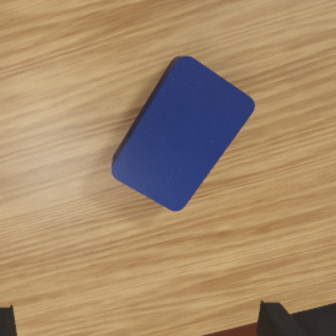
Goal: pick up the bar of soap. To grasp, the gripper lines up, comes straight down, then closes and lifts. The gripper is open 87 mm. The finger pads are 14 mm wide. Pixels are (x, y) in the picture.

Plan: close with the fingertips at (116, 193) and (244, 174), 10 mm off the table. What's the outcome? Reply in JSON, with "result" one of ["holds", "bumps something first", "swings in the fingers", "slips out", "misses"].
{"result": "slips out"}
